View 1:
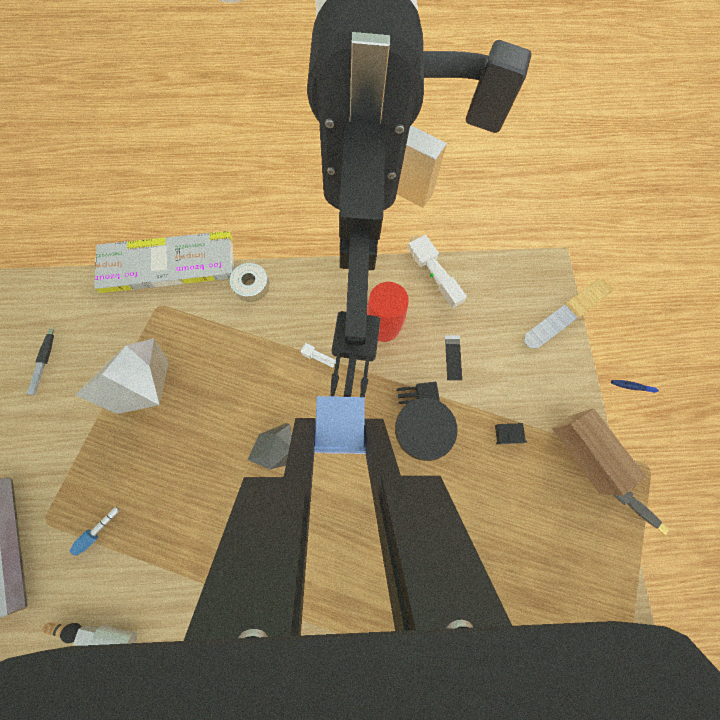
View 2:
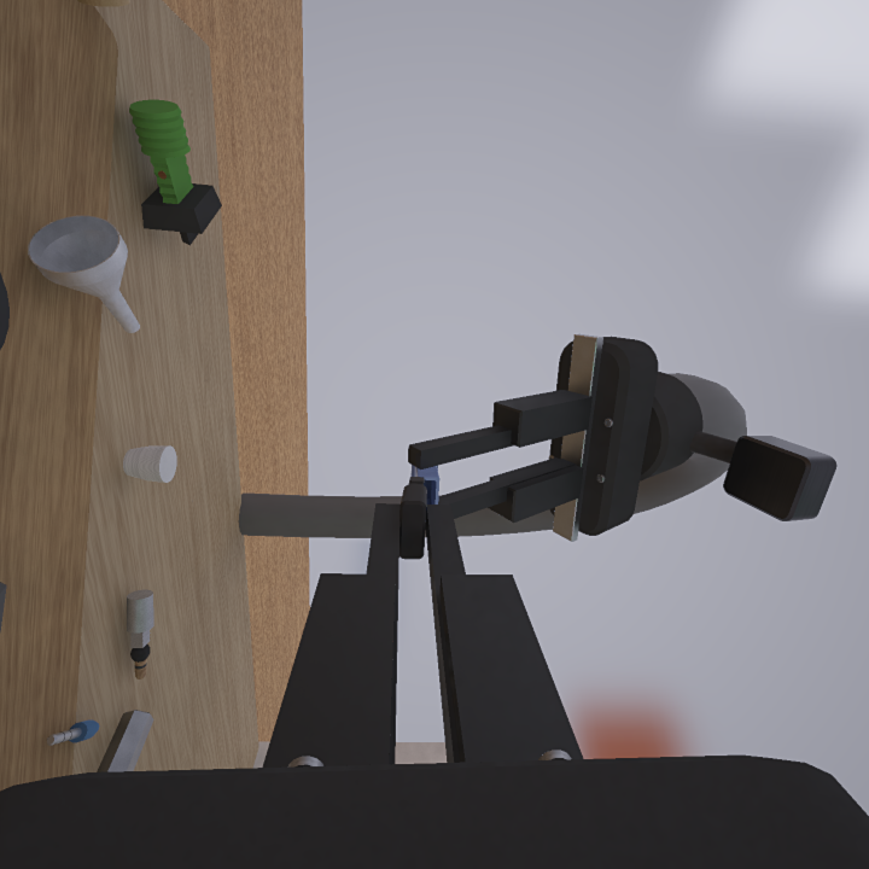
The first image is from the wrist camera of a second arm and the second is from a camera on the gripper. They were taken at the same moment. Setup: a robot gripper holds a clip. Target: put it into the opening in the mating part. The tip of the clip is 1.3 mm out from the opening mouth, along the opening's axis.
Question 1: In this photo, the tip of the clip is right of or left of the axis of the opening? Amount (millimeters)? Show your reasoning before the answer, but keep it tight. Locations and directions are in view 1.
Tip at (347, 397), opening at (340, 398)
Gap along the axis ≈ 1.3 mm
Pushed straight in, it lands at (347, 400)
Its miss has a component of 6.3 px right
Scale that way ≈ 2.18 px/mm
Offset = 6.3 / 2.18 = 2.9 mm
Answer: right, 2.9 mm
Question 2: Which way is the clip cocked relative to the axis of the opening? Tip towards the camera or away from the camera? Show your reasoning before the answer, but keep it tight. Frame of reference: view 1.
Tip at (347, 397)
20 mm back along its center line: (353, 358)
If it were straight, that would be at (348, 356)
The difference has a component of 1.0 px away from the camera
At about 0.55 px/mm, that's 1.0 / 0.55 = 1.8 mm
Its rear end leans asin(1.8 / 20) = 5° that way, so its tip points towards the camera
Answer: towards
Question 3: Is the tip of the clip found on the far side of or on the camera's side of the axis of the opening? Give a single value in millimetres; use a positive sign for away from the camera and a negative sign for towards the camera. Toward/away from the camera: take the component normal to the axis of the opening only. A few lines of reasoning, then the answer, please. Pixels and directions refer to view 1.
View 1: tip at (347, 397), opening at (340, 398)
View 2: tip at (416, 494), opening at (427, 499)
Let g be the gap along the axis, d the offset away from view 1's camera, and s the offset to the right in view 1
s ≈ 2.9 mm
In view 1 it looks 0.5 mm out along the axis: 0.99 g - 0.16 d = 0.5
In view 2 it looks -4.4 mm across the axis (right is positive): -0.98 d + 0.2 s = -4.4
Solving: g = 1.3 mm, d = 5.1 mm
Answer: 5.1
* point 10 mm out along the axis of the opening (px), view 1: (341, 377)
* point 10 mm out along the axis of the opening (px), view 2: (429, 509)
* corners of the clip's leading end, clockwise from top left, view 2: (410, 476), (424, 477), (422, 512), (408, 511)
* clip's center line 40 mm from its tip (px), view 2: (412, 528)
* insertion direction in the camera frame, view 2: [-0.10, -0.30, 0.95]
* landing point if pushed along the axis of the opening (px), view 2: (416, 493)
